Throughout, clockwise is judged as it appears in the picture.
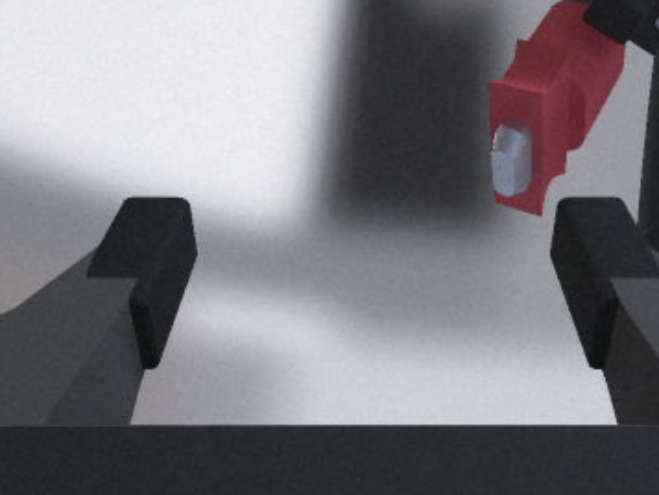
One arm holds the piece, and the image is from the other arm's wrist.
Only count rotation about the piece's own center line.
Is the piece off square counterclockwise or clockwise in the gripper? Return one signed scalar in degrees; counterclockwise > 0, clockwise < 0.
28
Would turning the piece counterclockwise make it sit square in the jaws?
no
